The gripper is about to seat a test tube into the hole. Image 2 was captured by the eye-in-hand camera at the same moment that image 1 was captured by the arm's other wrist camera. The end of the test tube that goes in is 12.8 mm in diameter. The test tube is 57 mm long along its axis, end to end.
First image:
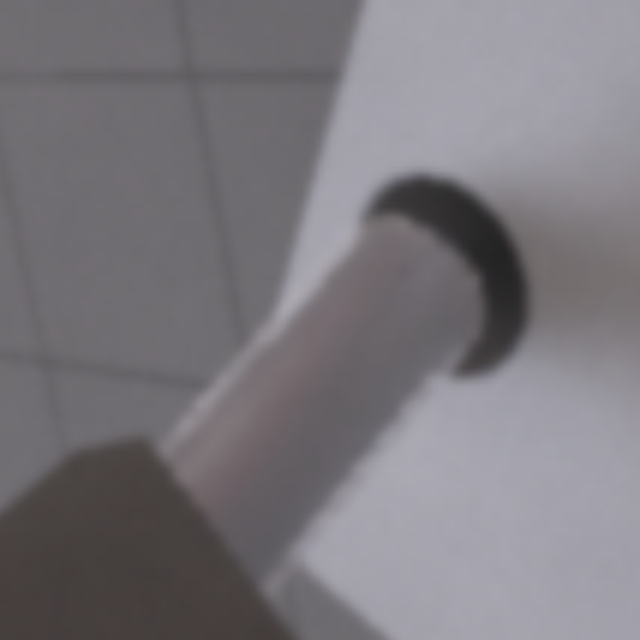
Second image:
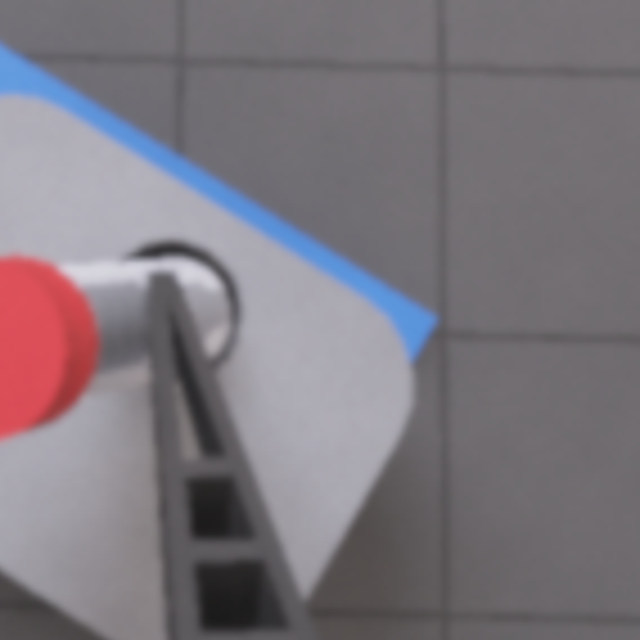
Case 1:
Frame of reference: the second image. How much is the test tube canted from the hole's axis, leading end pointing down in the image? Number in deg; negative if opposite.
-1

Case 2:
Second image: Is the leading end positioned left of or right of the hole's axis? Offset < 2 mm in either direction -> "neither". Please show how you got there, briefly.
Leading end at [179, 314], hole at [170, 313]
Gap along the axis ≈ 2.2 mm
Pushed straight in, it lands at [178, 313]
Its miss has a component of 7.5 px right
Scale that way ≈ 8.38 px/mm
Offset = 7.5 / 8.38 = 0.9 mm
So: neither

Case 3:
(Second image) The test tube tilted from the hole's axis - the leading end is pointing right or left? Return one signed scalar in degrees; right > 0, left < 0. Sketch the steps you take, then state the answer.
Leading end at [179, 314]
50 mm back along its center line: [14, 342]
If it were straight, that would be at [218, 336]
The difference has a component of 202.5 px left
At about 11.32 px/mm, that's 202.5 / 11.32 = 17.9 mm
Its rear end leans asin(17.9 / 50) = 21° that way, so its leading end points right
So: 21
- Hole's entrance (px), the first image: [438, 278]
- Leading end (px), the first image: [419, 276]
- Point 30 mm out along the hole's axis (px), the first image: [167, 412]
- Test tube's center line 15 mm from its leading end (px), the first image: [313, 403]
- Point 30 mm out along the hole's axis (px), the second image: [189, 324]
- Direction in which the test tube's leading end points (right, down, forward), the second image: [0.34, 0.13, 0.93]
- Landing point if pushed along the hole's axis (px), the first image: [437, 267]
